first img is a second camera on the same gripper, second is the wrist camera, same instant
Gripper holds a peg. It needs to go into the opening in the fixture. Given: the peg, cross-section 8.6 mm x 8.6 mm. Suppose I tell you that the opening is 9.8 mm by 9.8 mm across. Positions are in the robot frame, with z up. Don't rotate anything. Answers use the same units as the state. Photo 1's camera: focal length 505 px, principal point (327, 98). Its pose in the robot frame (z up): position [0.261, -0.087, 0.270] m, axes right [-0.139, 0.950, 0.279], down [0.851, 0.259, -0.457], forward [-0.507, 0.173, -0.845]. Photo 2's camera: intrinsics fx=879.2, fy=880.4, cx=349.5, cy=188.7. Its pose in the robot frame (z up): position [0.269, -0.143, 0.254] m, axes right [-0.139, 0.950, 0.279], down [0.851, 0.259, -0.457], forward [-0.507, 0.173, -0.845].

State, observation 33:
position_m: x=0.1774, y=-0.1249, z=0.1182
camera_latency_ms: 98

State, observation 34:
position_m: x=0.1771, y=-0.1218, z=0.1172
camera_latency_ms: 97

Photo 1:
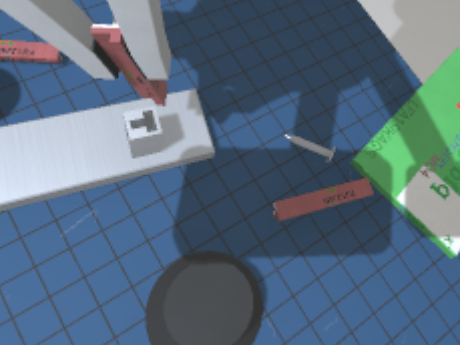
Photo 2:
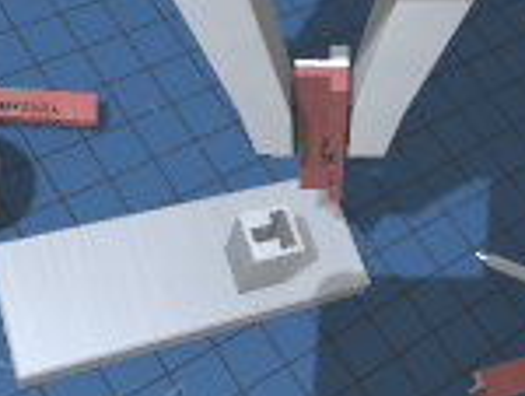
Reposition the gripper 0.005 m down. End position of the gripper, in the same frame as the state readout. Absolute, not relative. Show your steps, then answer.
Now at x=0.1771, y=-0.1218, z=0.1172
Move by x=0.0000, y=0.0000, z=-0.0050
x: 0.1771 + 0.0000 = 0.1771
y: -0.1218 + 0.0000 = -0.1218
z: 0.1172 - 0.0050 = 0.1122
Answer: x=0.1771, y=-0.1218, z=0.1122
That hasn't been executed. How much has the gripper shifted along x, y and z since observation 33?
x=-0.0003, y=0.0031, z=-0.0010
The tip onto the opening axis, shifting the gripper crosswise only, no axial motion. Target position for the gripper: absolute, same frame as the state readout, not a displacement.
x=0.1778, y=-0.1269, z=0.1172
